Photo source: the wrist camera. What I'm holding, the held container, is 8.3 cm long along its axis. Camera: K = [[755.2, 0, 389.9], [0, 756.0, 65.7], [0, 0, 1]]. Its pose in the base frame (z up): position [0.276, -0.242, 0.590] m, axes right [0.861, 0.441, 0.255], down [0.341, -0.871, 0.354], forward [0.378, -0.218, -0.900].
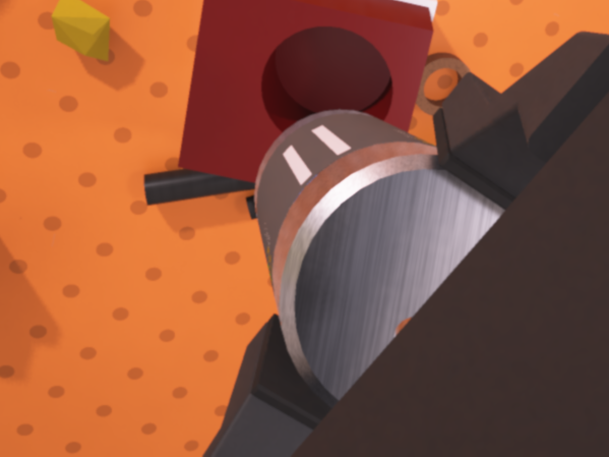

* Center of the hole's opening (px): (327, 90)
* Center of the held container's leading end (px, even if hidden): (338, 191)
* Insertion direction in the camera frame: [0.00, -0.31, 0.95]
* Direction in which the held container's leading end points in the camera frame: [-0.22, -0.03, 0.97]
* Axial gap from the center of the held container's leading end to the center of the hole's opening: 61.1 mm
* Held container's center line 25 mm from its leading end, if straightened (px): (330, 243)
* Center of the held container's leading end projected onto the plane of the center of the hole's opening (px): (350, 106)
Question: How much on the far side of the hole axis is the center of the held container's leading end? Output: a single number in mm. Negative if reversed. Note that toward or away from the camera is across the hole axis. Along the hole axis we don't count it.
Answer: 4.3
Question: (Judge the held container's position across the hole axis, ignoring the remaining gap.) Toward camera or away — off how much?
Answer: 4.3 mm away from the camera.
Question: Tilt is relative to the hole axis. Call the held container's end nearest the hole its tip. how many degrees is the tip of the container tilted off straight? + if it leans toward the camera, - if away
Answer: -18.4°
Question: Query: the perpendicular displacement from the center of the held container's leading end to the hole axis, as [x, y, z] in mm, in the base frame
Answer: [-9.3, 1.9, -2.3]
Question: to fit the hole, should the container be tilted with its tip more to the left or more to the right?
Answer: right
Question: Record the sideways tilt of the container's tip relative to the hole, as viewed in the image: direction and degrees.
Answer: Left, 9.5°
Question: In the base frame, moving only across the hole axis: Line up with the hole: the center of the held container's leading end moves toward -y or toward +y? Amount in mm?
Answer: 1.9 mm +y
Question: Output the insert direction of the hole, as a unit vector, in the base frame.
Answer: [0.26, 0.06, -0.96]
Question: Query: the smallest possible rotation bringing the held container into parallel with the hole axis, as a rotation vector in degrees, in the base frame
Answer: [20, -5, 5]
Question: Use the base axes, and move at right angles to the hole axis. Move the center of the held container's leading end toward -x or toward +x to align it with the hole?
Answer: -x
